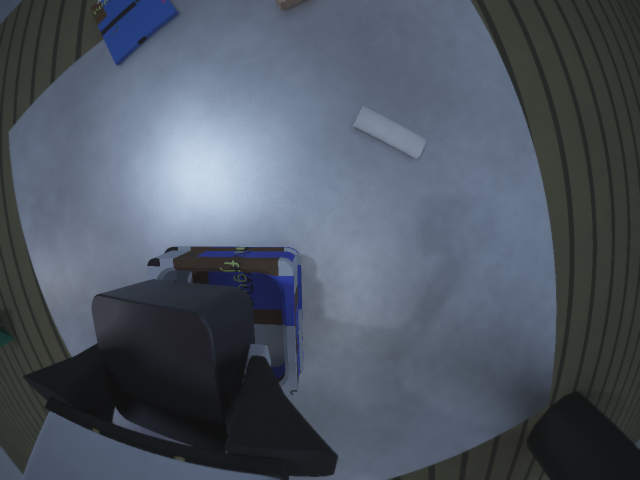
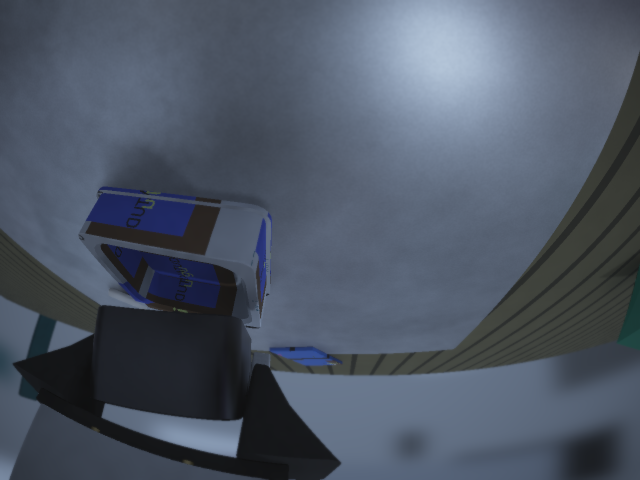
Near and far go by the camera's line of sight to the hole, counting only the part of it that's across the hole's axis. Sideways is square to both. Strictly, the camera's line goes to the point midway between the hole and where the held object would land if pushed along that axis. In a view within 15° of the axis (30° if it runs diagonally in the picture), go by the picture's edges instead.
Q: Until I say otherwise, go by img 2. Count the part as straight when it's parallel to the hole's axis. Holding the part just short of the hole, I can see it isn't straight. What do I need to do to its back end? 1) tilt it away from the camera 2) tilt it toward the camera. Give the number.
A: 2

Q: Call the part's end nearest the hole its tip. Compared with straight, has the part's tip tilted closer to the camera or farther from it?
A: Closer to the camera.

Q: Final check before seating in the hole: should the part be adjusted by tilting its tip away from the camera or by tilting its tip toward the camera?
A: It should be adjusted by tilting its tip 2° away from the camera.

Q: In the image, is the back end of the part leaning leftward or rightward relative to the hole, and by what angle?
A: Rightward, 9°

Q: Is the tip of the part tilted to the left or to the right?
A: The tip is tilted to the left.

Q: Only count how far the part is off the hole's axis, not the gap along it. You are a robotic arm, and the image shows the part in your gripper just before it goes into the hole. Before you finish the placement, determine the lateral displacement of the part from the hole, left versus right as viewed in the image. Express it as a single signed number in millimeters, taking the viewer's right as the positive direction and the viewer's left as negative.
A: +6 mm

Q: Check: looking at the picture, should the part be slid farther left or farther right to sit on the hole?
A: Farther left
